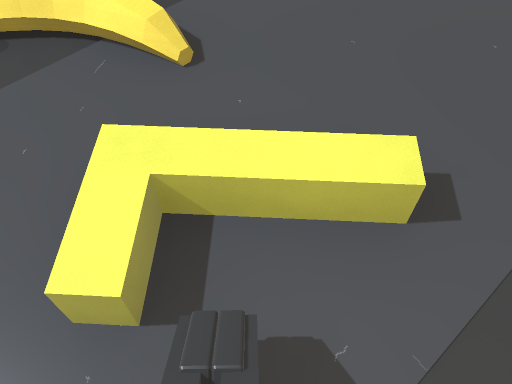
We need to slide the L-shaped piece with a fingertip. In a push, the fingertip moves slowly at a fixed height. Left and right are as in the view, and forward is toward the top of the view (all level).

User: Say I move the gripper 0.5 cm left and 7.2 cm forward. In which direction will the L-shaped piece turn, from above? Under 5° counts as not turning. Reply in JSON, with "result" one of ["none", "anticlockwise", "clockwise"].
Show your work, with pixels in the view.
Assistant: The push goes from [219, 348] to [216, 155].
In the view, it goes mostly up.
The center of mass is at [219, 193]. Projected to the push's height, it's at [218, 187].
The push's line passes through the center of mass.
Pushing up, through the center of mass, slides it with almost no turn.
Answer: {"result": "none"}

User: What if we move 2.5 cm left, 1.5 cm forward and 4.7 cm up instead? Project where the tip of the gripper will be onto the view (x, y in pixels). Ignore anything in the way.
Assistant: [93, 214]

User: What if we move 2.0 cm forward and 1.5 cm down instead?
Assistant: [225, 301]
